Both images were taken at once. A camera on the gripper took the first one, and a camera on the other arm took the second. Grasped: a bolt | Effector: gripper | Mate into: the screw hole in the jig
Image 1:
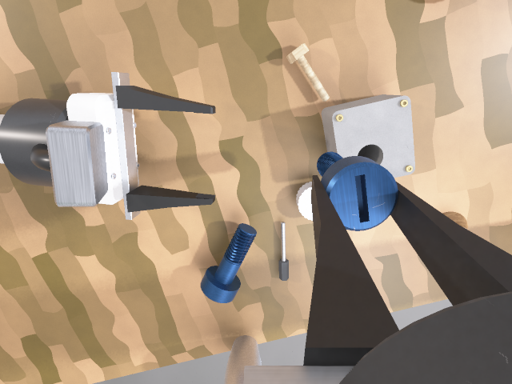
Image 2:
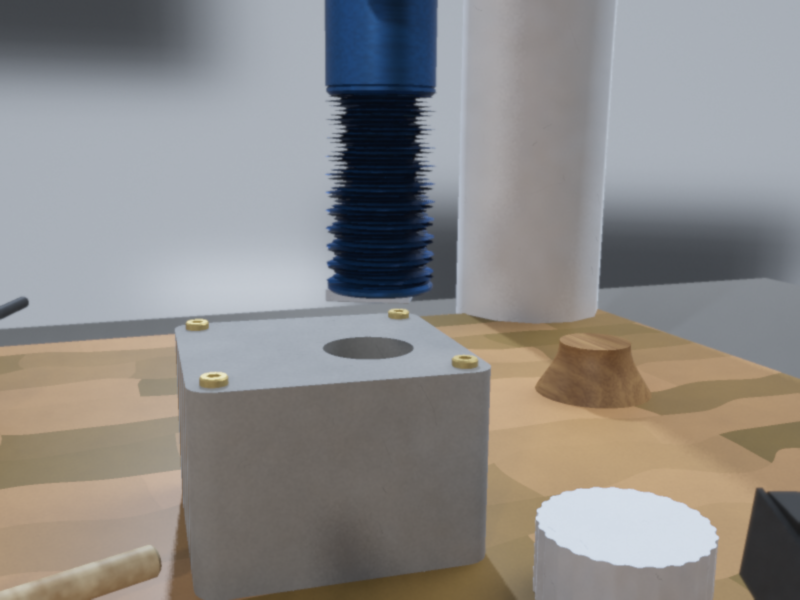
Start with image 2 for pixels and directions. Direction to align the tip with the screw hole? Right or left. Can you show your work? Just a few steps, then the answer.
Tip at [379, 289], screw hole at [368, 347]
Gap along the axis ≈ 20.6 mm
Pushed straight in, it lands at [379, 397]
Its miss has a component of 11.1 px right
Scale that way ≈ 4.78 px/mm
Offset = 11.1 / 4.78 = 2.3 mm
=> left

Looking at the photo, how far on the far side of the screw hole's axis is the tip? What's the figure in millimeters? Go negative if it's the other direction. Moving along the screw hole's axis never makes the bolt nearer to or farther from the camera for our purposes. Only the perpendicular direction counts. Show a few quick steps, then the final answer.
Image 2: tip at [379, 289], screw hole at [368, 347]
Image 1: tip at [329, 164], screw hole at [370, 157]
Let g be the gap along the axis, d the offset away from image 2's camera, and s the offset to the right in image 2
s ≈ 2.3 mm
In image 2 it looks 10.6 mm out along the axis: 0.97 g + 0.25 d = 10.6
In image 1 it looks -21.3 mm out along the axis: 0.39 g + 0.81 d + 0.43 s = -21.3
Solving: g = 20.6 mm, d = -37.4 mm
=> -37.4
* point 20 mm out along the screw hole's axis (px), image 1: [379, 162]
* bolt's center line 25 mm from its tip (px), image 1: [337, 172]
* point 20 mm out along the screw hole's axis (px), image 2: [368, 261]
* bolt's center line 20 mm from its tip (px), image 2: [380, 179]
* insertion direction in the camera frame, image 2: [-0.01, 0.98, 0.20]
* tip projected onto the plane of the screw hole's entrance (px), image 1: [323, 158]
